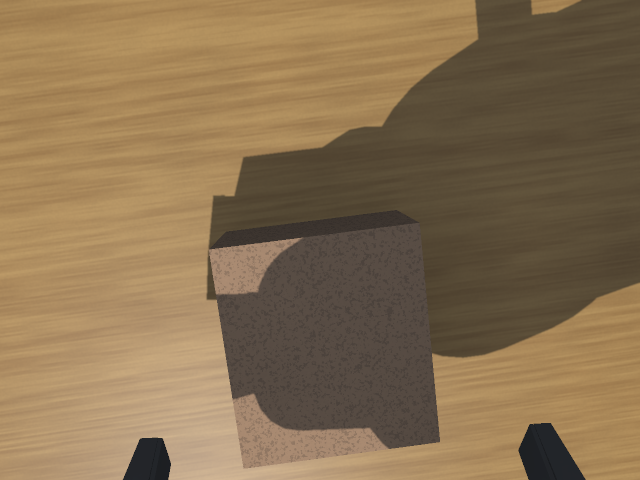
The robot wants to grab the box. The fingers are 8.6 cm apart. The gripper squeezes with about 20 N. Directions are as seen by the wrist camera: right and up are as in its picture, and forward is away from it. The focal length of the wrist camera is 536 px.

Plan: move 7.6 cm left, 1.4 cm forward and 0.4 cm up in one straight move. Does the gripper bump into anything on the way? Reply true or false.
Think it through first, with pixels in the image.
Path of the gripper's tip: (347, 443) to (61, 410)
Height above the table: 4.6 cm to 2.8 cm
After 4.7 cm, a finger hits the box at (347, 428).
Answer: true
